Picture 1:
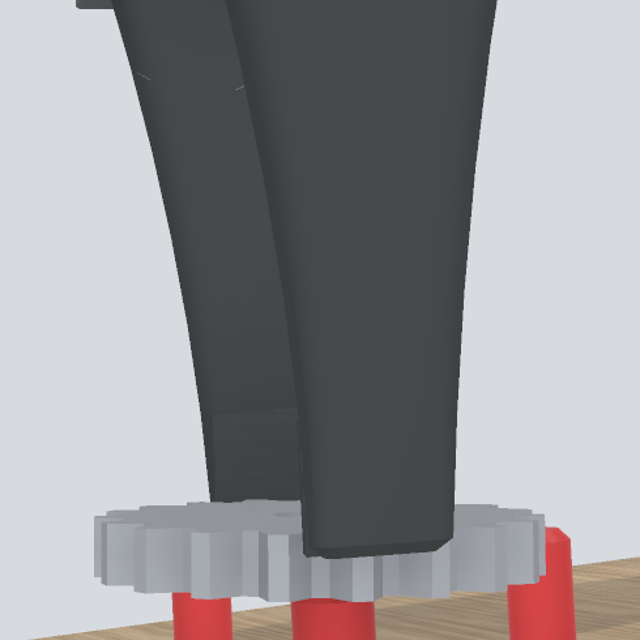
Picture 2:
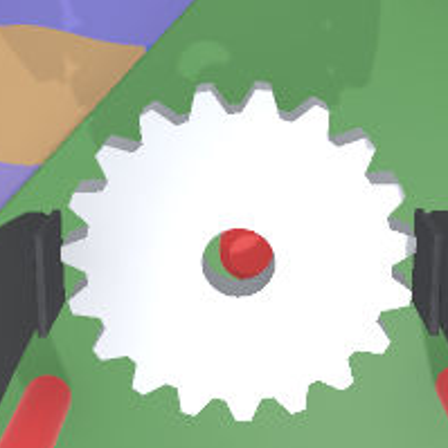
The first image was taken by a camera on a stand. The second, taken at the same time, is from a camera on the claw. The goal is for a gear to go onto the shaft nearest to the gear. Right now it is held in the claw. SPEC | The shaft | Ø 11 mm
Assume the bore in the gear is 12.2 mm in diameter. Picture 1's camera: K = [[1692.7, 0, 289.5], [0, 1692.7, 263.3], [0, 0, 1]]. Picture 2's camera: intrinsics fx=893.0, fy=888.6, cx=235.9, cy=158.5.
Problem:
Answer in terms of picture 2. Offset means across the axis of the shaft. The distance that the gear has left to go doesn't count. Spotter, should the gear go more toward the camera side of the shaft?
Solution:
No

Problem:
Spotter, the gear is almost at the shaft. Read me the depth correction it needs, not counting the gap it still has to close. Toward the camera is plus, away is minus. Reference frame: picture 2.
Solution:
-2.1 mm

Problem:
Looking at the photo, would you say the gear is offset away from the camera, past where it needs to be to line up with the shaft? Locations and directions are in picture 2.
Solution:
No

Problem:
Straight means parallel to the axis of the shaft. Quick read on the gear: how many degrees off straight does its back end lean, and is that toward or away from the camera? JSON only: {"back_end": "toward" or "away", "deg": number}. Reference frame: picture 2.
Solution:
{"back_end": "away", "deg": 3}

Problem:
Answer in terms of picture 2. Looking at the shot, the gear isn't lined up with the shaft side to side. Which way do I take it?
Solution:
Right

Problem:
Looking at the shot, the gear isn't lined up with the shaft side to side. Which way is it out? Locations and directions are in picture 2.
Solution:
Left
